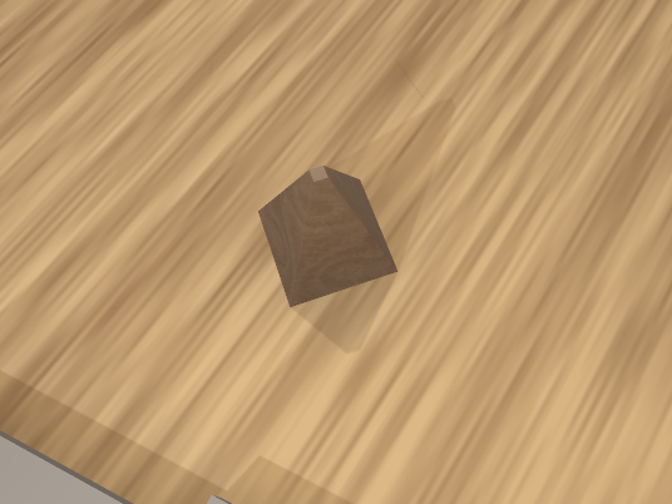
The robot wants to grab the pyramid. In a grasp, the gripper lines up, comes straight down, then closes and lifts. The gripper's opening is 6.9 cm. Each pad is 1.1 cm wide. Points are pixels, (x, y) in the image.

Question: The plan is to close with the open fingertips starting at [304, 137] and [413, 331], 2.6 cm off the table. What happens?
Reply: It's held firmly, and lifts cleanly.
